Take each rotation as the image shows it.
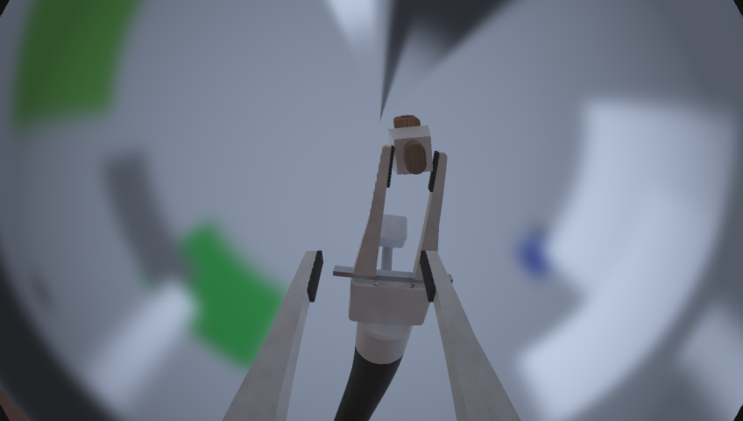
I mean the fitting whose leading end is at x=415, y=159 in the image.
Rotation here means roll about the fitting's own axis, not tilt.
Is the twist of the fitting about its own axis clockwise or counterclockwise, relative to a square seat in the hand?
Counterclockwise

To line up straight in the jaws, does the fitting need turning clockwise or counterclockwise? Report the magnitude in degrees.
Clockwise, 13 degrees

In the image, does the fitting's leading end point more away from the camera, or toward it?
Toward
